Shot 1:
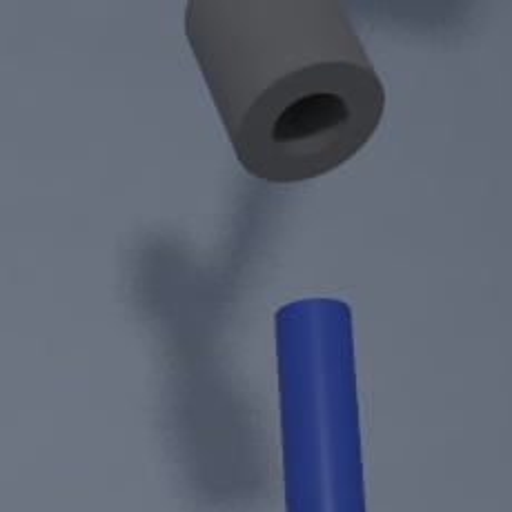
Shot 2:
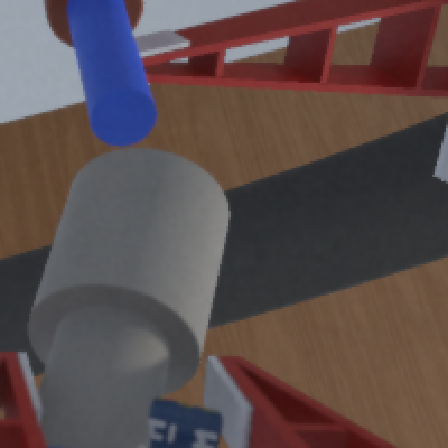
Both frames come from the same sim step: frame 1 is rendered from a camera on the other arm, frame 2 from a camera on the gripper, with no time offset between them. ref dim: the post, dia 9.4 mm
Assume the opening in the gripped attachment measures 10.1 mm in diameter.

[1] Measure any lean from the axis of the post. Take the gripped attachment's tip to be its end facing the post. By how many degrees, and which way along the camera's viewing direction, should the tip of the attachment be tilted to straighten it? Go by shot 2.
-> 7° away from the camera
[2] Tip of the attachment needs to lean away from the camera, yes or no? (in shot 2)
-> Yes
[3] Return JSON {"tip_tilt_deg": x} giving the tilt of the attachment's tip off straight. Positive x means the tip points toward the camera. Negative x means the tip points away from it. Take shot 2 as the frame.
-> {"tip_tilt_deg": 7}
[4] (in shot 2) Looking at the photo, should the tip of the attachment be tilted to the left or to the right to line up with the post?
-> To the left.
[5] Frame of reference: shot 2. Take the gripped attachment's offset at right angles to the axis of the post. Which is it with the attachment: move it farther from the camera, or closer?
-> Move it farther from the camera, 1.3 mm.
